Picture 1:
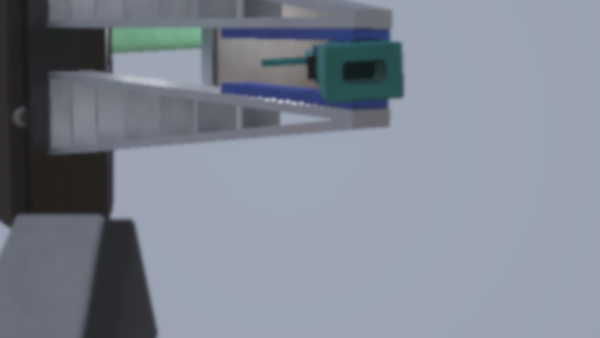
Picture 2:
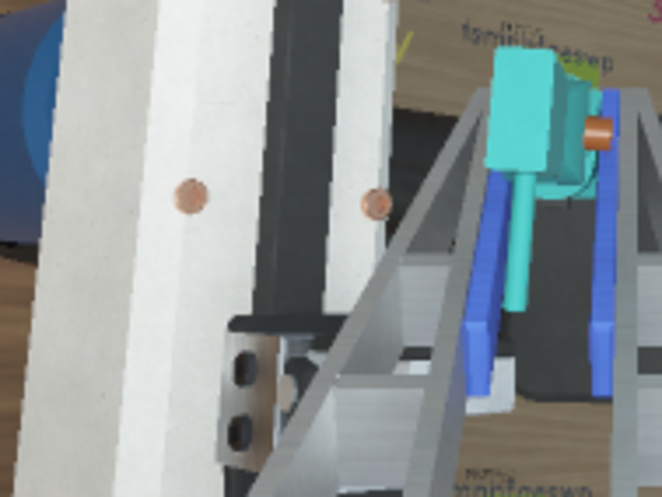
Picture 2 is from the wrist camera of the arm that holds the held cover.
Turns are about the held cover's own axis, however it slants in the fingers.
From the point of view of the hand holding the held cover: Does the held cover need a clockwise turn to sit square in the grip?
No

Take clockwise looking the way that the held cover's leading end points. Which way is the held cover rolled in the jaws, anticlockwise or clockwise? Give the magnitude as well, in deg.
Clockwise, 4°
